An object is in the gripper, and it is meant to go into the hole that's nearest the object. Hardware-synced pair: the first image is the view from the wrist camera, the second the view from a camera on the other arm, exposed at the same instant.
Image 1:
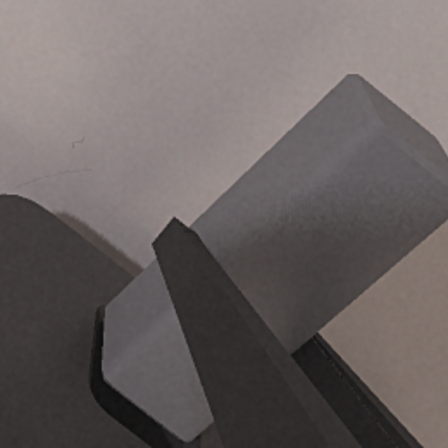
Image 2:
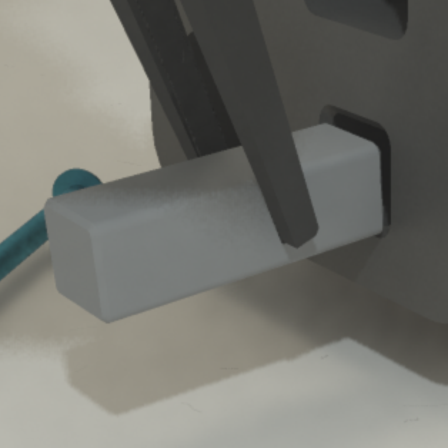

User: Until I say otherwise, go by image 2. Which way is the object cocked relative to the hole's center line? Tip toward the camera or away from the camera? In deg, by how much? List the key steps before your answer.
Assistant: If it were straight, the object would be seen about 55° from end-on
It's seen about 57° from end-on
Its rear end leans 57 - 55 = 2° away from the camera, so its tip points toward the camera
Answer: Toward, 2 deg

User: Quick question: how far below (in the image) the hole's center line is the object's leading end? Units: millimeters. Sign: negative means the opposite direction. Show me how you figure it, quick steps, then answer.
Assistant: Tip at (355, 177), hole at (354, 171)
Gap along the axis ≈ 0.6 mm
Pushed straight in, it lands at (358, 176)
Its miss has a component of 6.0 px down in the image
Scale that way ≈ 5.98 px/mm
Offset = 6.0 / 5.98 = 1.0 mm
Answer: 1.0

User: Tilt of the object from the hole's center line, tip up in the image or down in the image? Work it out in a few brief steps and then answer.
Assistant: Tip at (355, 177)
50 mm back along its center line: (86, 258)
If it were straight, that would be at (84, 237)
The difference has a component of 20.7 px down in the image
At about 6.79 px/mm, that's 20.7 / 6.79 = 3.0 mm
Its rear end leans asin(3.0 / 50) = 3° that way, so its tip points up in the image
Answer: Up

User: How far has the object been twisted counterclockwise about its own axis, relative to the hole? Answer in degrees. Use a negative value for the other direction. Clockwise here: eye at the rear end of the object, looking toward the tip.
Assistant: -1

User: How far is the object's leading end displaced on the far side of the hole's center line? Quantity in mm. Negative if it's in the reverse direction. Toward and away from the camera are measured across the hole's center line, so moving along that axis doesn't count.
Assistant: -0.9

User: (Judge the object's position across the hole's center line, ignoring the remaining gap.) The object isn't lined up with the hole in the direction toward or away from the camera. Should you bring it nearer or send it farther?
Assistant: Farther

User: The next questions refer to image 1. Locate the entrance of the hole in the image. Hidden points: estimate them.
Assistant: (146, 384)

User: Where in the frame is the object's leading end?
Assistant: (142, 374)

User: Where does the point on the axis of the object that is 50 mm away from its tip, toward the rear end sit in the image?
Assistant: (397, 141)

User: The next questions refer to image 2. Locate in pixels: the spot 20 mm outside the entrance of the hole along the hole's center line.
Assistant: (254, 193)

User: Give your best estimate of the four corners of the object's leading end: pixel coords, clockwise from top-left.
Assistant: (328, 126), (379, 147), (383, 228), (333, 205)

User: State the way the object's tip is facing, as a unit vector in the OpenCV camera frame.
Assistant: [0.73, -0.31, 0.60]

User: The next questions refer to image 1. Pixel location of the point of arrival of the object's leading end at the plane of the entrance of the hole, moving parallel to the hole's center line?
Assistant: (140, 376)
